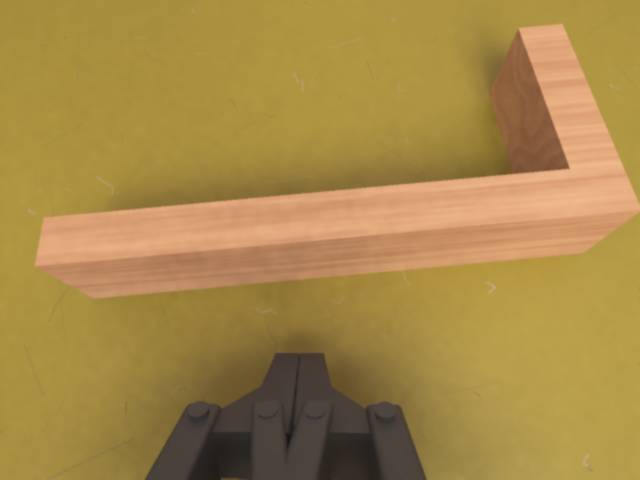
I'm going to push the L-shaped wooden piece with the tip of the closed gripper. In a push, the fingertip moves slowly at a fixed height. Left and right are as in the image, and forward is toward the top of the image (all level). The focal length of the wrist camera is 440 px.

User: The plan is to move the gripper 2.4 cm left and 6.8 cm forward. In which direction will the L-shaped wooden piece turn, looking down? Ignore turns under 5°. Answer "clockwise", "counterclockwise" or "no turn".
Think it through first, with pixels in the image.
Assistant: The push goes from [300, 374] to [233, 164].
In the image, it goes mostly up.
The center of mass is at [392, 206]. Projected to the push's height, it's at [391, 210].
The push's line passes left of the center of mass.
Pushing up, left of the center of mass, turns it clockwise.
Answer: clockwise
